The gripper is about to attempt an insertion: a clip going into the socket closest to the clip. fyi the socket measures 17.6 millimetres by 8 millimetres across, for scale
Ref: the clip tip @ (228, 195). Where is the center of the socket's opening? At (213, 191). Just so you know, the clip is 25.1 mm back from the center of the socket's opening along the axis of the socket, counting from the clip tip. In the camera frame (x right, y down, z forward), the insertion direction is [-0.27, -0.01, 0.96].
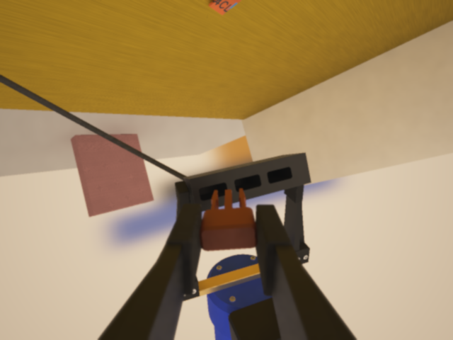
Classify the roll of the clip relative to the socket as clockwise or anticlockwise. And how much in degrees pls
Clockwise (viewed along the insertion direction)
Clockwise, 6°
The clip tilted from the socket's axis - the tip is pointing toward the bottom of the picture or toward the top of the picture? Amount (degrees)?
Up, 13°
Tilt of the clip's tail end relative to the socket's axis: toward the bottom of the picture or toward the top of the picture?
Down
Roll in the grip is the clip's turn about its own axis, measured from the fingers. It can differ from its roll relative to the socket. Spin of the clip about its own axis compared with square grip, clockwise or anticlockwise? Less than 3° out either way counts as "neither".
Anticlockwise
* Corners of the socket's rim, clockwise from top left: (198, 188), (226, 181), (228, 194), (201, 201)
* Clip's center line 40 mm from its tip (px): (228, 232)
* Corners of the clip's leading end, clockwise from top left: (214, 190), (242, 188), (243, 200), (215, 202)
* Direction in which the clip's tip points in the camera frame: [0.01, -0.24, 0.97]
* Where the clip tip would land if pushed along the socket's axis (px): (217, 191)
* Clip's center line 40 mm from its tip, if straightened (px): (259, 206)
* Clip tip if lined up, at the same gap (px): (224, 195)
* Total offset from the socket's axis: 2 mm
